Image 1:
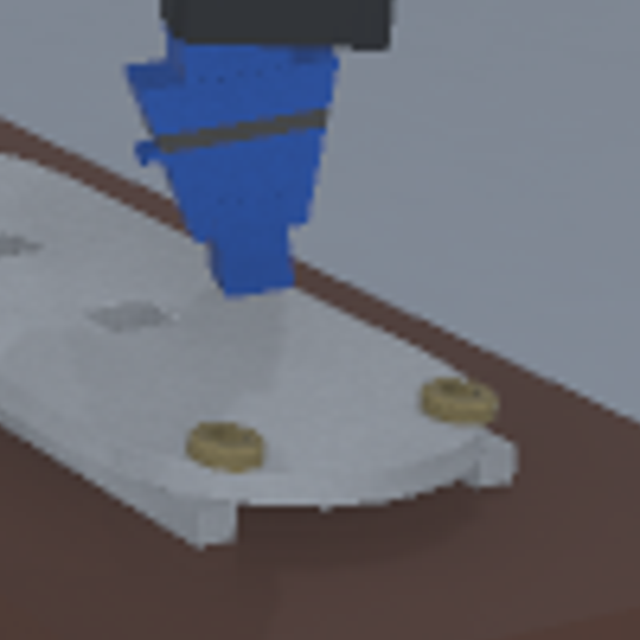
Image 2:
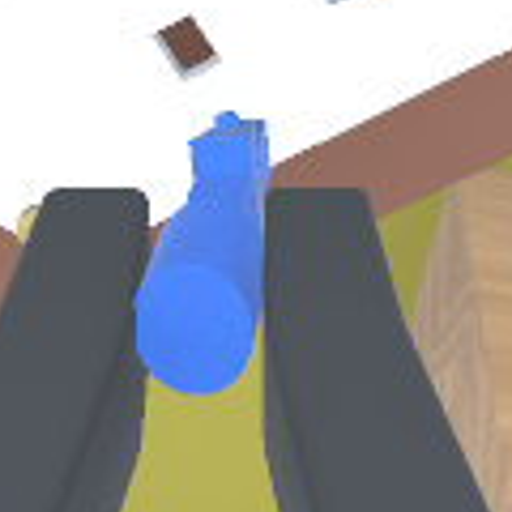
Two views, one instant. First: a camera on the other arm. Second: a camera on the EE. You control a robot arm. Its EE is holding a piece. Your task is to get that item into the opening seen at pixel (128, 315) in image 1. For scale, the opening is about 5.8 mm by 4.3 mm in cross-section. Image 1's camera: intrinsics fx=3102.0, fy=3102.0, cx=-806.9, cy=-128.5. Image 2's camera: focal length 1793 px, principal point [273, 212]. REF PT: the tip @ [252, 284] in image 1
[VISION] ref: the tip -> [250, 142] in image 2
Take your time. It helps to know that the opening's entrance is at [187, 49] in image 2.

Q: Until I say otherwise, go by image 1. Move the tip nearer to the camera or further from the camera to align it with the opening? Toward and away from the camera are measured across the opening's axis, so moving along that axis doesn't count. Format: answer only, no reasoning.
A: nearer
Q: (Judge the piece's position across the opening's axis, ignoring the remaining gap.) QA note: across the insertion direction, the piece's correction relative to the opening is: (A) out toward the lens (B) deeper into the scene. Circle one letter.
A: A
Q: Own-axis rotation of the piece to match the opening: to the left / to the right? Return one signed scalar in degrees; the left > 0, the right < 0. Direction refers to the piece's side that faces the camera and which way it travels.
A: -23
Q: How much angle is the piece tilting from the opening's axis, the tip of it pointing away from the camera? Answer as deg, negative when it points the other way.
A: 7
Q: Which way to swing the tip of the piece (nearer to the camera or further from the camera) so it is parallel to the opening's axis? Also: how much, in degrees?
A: nearer, 7°
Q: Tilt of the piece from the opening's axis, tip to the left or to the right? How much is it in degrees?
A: right, 9°
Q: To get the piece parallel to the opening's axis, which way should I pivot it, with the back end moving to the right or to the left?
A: right
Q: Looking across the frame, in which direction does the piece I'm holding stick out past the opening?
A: To the right.
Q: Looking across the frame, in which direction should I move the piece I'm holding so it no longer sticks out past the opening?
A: To the left.
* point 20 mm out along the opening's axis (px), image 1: [146, 53]
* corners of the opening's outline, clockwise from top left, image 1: [77, 311], [142, 300], [180, 320], [114, 331]
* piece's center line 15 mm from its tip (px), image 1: [233, 100]
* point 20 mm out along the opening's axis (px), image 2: [176, 161]
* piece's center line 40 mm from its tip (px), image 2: [192, 329]
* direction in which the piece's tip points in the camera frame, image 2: [0.10, -0.39, 0.92]
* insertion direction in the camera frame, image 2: [0.00, -0.54, 0.84]
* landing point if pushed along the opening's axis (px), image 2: [250, 139]
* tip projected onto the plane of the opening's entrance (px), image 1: [251, 293]
